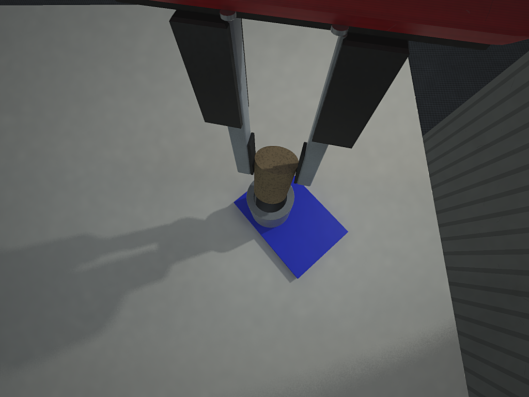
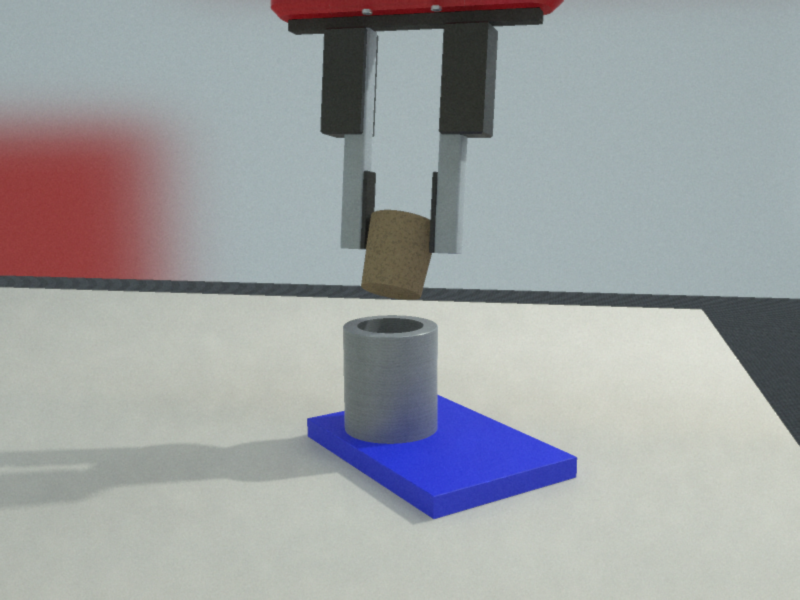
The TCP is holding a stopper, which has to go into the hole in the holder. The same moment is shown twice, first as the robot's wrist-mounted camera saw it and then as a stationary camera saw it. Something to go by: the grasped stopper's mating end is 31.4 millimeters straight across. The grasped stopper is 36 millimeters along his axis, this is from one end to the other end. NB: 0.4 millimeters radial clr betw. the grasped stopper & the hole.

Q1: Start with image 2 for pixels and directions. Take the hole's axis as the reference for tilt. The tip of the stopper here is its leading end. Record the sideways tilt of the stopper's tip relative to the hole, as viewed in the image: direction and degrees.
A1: Left, 11°
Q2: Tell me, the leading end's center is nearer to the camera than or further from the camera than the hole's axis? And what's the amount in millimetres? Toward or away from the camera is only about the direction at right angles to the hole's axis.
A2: 0.0 mm
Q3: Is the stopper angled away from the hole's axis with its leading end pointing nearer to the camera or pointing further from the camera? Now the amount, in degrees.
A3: nearer, 23°
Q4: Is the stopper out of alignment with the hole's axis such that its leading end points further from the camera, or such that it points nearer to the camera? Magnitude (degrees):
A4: nearer, 23°
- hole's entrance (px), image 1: (270, 196)
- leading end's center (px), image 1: (270, 190)
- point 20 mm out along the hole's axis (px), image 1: (270, 189)
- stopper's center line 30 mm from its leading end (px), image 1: (275, 164)
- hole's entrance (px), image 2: (390, 325)
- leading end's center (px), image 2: (390, 291)
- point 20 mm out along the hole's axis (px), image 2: (390, 284)
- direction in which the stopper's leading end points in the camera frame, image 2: [-0.19, 0.96, -0.20]
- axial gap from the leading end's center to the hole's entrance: 16.5 mm
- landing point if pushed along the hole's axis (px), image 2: (391, 325)
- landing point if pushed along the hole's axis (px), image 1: (270, 196)
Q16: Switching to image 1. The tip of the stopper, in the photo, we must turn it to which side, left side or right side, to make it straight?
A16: right
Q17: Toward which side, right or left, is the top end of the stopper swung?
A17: right
